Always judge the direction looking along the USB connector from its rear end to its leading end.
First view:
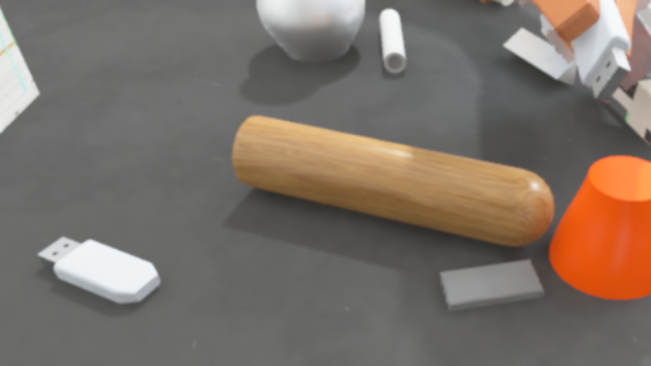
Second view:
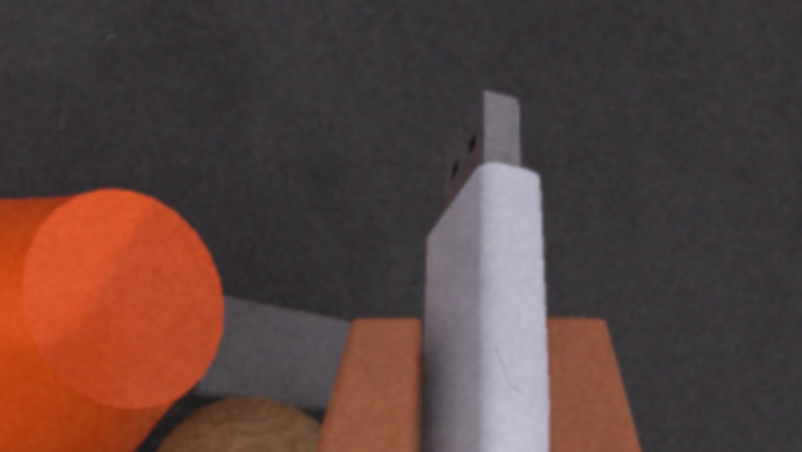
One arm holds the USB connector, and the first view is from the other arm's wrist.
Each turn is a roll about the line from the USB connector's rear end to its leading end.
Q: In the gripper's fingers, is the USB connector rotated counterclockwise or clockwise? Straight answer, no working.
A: Clockwise
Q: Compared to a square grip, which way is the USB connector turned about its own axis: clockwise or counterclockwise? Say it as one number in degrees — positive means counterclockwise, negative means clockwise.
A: -23
